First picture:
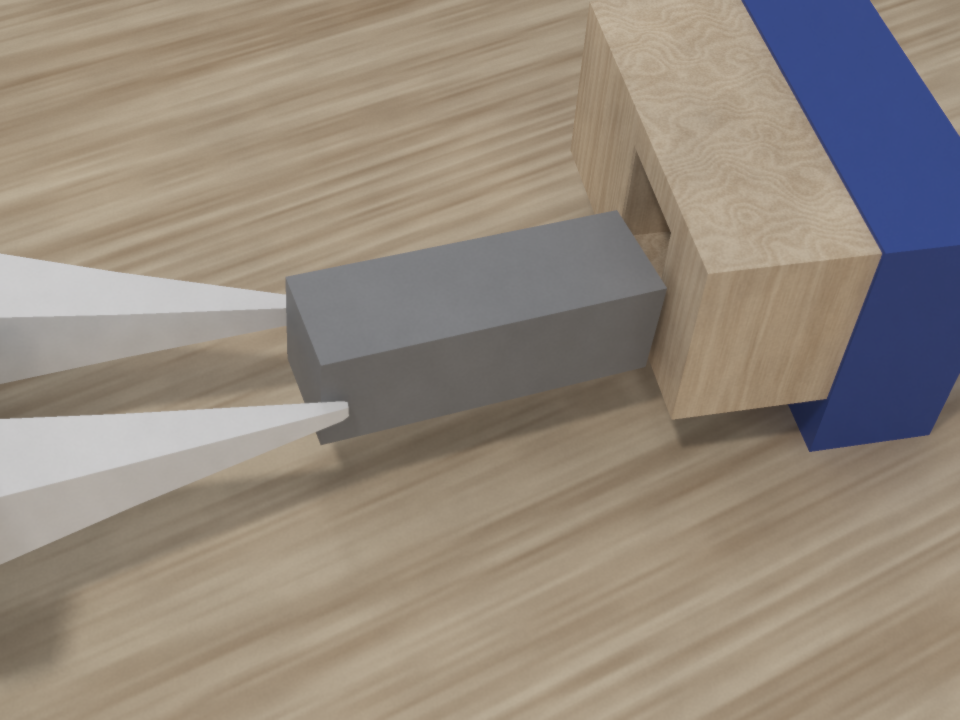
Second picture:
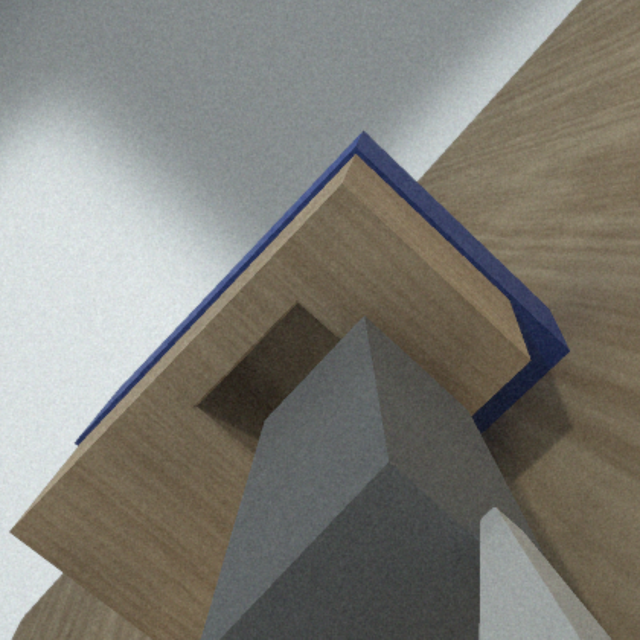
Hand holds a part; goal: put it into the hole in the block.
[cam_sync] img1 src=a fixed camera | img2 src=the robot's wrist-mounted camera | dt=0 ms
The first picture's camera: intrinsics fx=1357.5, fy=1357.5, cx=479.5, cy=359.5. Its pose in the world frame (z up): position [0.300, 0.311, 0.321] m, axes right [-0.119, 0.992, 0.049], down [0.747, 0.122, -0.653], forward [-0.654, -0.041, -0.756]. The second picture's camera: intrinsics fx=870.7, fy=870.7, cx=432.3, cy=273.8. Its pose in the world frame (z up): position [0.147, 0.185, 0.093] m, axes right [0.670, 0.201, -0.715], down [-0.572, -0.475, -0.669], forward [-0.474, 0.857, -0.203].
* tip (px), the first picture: (631,288)
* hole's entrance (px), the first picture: (642,235)
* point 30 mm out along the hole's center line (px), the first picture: (541,246)
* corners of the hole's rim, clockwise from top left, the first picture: (634,148), (670,232), (651,320), (618,236)
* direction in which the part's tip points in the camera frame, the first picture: [0.93, -0.21, 0.30]
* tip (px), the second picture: (367,415)
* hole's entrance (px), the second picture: (303,405)
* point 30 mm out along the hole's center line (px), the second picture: (285,468)
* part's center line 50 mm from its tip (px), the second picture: (377,498)
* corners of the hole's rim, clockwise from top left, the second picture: (297,303), (410,403), (308,500), (196,407)
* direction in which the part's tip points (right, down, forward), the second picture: [-0.11, -0.12, 0.99]
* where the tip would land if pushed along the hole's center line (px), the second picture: (368,406)
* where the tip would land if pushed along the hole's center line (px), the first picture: (647,287)
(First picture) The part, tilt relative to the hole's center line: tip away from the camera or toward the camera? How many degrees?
away, 8°
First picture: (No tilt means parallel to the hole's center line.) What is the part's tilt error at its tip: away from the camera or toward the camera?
The tip is off by 8° away from the camera.
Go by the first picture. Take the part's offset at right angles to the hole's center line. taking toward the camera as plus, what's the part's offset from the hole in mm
-1 mm
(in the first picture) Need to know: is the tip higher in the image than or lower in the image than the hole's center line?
lower
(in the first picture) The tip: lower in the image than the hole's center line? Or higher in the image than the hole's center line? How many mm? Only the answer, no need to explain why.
lower, 15 mm
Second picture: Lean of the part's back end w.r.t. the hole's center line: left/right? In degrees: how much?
right, 3°
